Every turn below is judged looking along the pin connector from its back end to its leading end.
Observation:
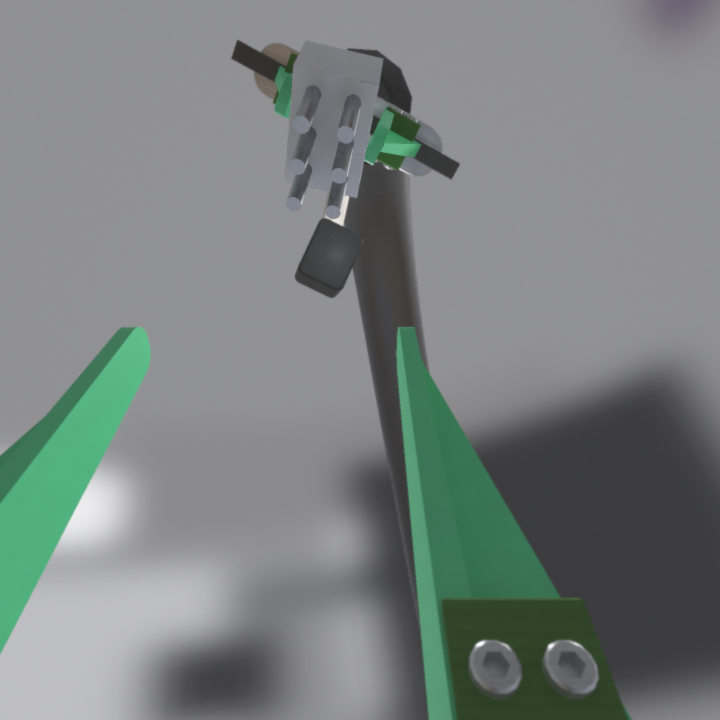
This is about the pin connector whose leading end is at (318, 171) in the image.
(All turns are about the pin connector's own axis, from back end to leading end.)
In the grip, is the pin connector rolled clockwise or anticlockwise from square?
Clockwise
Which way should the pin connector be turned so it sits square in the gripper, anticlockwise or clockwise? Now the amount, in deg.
Anticlockwise, 13.6 deg
